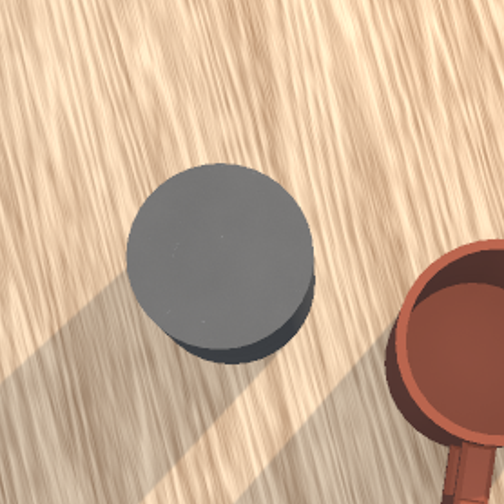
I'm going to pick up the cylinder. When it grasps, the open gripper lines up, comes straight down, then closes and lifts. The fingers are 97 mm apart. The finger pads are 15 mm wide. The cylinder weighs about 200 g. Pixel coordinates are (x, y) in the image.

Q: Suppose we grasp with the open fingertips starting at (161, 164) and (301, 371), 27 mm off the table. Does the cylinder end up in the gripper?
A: Yes.
